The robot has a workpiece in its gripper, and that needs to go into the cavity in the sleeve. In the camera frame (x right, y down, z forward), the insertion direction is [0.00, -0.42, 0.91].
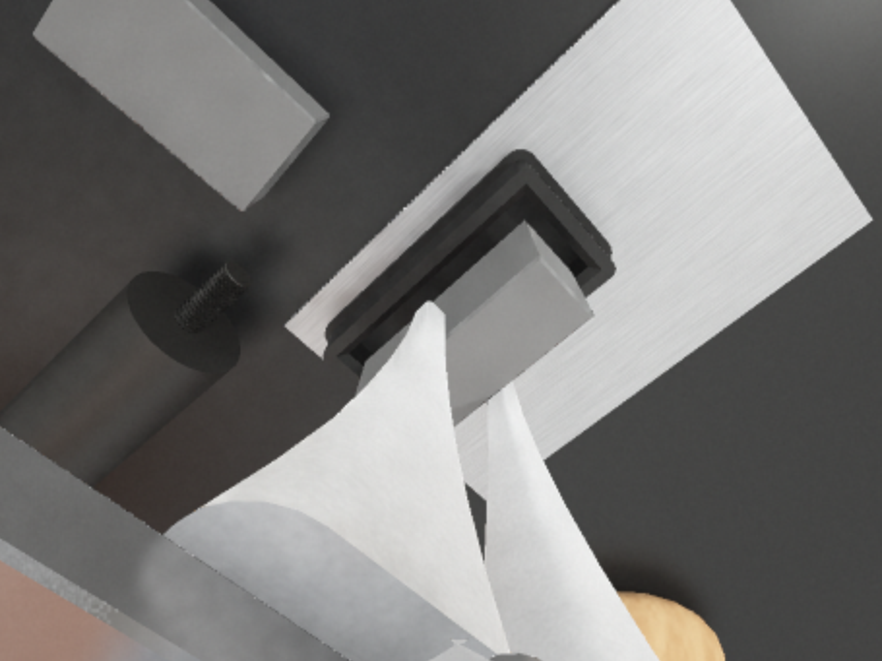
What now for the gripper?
It's lined up and straight, so guide it straight in.
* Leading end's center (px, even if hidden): [464, 317]
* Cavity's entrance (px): [464, 314]
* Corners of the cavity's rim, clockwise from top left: [347, 357], [525, 196], [590, 269], [413, 415]
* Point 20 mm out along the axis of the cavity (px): [465, 351]
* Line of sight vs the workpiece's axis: 23 degrees
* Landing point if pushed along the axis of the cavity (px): [464, 314]
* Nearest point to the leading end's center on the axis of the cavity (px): [464, 317]
